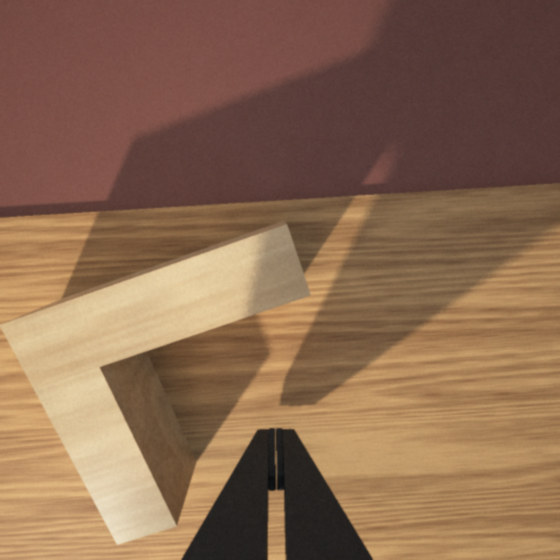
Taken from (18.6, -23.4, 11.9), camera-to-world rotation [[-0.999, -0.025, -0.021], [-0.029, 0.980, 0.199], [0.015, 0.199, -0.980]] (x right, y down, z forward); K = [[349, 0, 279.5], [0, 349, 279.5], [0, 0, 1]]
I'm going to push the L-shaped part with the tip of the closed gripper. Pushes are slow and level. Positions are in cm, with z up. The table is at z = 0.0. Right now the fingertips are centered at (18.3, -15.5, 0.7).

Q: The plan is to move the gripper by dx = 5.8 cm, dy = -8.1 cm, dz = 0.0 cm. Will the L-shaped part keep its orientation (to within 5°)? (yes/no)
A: no

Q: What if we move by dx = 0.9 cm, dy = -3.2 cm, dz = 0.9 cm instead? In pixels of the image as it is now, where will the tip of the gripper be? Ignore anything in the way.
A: (251, 361)

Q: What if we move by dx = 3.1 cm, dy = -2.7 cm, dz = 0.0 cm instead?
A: (187, 362)
